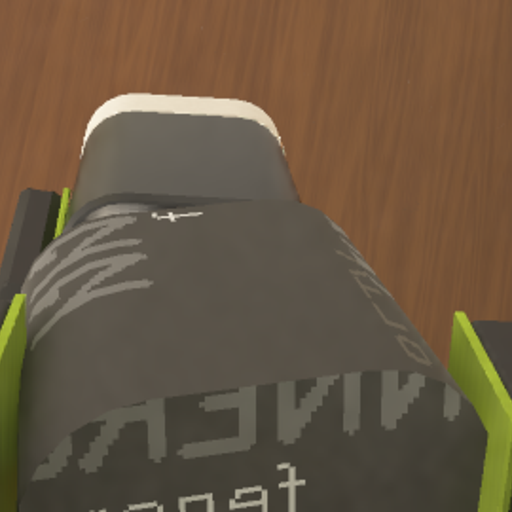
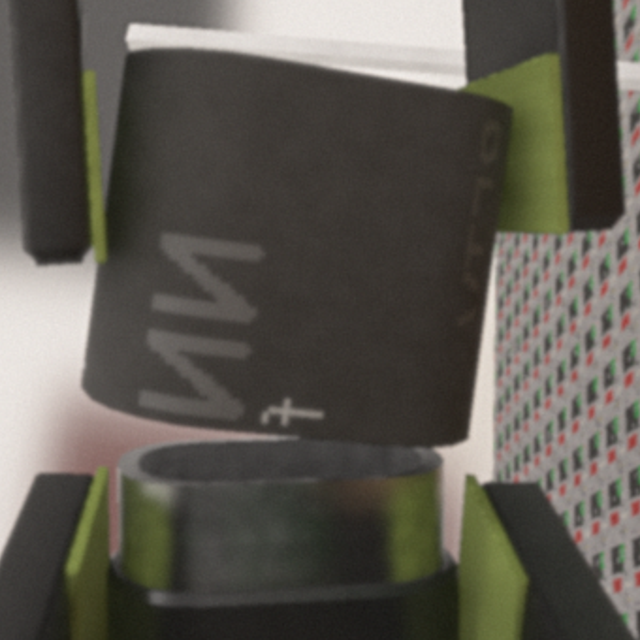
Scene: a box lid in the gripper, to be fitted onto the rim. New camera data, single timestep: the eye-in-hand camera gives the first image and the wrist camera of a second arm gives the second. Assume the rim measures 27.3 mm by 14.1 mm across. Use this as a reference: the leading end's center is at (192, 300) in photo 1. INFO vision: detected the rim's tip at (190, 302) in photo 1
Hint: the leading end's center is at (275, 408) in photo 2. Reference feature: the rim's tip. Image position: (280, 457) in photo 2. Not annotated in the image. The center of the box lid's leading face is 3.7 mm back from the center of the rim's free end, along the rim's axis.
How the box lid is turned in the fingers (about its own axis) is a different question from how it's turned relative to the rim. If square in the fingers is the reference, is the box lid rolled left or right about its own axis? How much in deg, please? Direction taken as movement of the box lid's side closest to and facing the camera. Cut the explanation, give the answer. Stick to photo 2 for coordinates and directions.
Right, 4°
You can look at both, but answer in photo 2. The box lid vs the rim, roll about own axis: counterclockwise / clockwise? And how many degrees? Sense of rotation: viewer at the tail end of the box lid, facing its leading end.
Counterclockwise, 6°
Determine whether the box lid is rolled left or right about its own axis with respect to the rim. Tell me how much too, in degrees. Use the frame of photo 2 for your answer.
Right, 6°
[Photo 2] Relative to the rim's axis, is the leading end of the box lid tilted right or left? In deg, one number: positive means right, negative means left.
-8
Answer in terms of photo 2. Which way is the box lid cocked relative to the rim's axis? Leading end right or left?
Left
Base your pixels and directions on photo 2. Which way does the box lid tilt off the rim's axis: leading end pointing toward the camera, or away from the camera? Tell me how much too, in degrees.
Toward, 1°
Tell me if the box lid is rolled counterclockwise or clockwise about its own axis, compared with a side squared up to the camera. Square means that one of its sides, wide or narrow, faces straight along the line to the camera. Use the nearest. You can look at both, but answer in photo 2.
Counterclockwise
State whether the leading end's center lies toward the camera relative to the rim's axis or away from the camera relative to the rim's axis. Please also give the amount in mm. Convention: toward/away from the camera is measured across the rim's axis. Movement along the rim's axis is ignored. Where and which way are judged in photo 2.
Away, 2.2 mm
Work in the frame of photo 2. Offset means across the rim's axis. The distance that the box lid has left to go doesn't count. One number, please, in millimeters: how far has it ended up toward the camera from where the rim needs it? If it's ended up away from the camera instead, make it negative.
-2.2 mm
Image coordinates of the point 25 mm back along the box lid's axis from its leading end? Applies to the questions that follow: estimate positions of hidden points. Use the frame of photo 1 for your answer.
(253, 480)
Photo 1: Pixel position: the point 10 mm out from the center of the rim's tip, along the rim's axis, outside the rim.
(193, 357)
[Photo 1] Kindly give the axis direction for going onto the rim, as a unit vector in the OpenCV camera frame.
[-0.02, -0.24, 0.97]
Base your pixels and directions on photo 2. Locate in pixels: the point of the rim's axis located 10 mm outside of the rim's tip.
(278, 339)
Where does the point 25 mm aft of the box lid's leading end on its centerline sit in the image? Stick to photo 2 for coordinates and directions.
(313, 124)
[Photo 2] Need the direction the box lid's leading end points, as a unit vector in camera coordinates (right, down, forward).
[-0.14, 0.99, 0.00]
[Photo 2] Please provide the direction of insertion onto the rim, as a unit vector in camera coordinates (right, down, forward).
[0.01, 1.00, 0.00]
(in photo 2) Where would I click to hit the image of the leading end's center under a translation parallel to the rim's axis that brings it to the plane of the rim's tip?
(275, 450)
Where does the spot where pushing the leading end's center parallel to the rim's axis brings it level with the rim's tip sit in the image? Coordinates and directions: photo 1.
(191, 282)
